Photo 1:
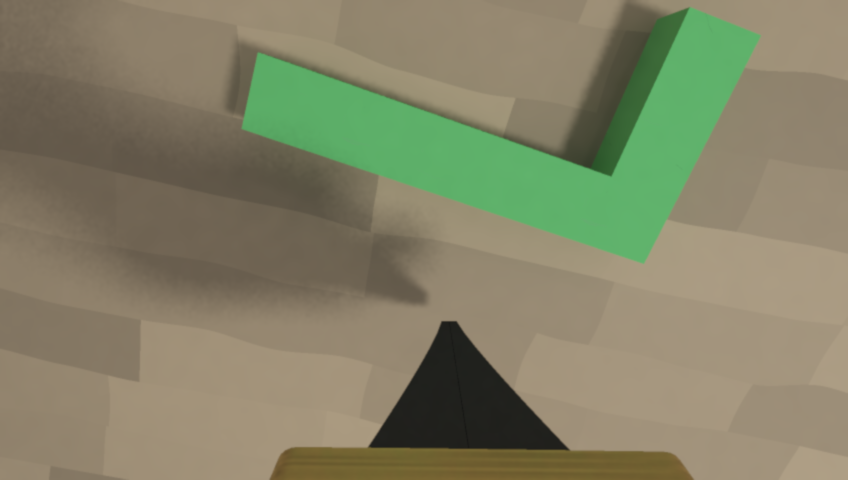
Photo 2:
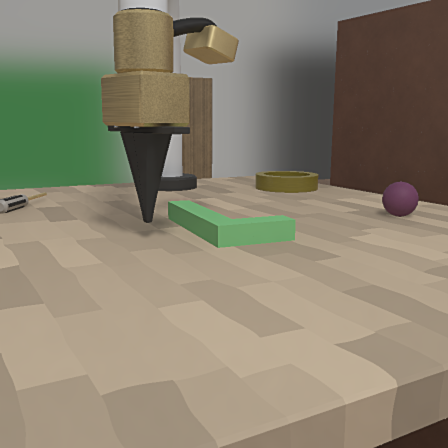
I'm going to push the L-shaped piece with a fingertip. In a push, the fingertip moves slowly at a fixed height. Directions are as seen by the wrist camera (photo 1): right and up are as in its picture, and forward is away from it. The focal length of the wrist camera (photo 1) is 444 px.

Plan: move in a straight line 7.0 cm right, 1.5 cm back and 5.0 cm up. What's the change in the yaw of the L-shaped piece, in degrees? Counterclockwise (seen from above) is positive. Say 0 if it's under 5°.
15

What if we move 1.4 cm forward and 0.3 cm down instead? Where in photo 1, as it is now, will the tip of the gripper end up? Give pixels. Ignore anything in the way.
[446, 326]

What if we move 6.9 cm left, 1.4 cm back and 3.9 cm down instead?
[255, 444]

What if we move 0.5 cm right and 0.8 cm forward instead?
[459, 323]

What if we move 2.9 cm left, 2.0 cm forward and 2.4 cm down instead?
[378, 372]

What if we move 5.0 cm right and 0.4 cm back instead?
[581, 328]

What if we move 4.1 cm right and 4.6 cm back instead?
[602, 358]
